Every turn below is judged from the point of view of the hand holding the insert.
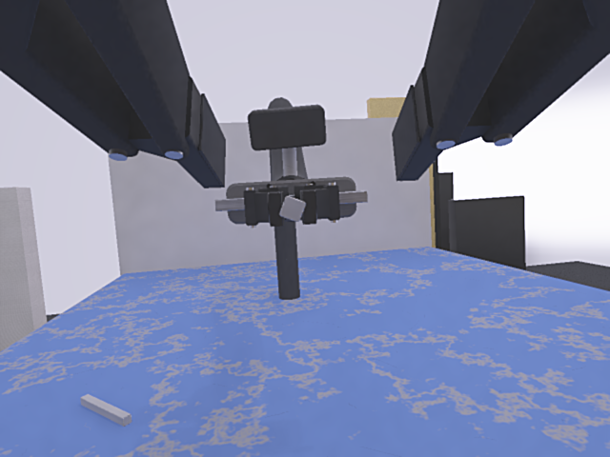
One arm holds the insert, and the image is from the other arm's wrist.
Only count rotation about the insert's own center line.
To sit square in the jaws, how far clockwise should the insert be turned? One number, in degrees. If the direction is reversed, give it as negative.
23.5
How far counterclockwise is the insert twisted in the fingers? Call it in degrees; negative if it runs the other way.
23.5
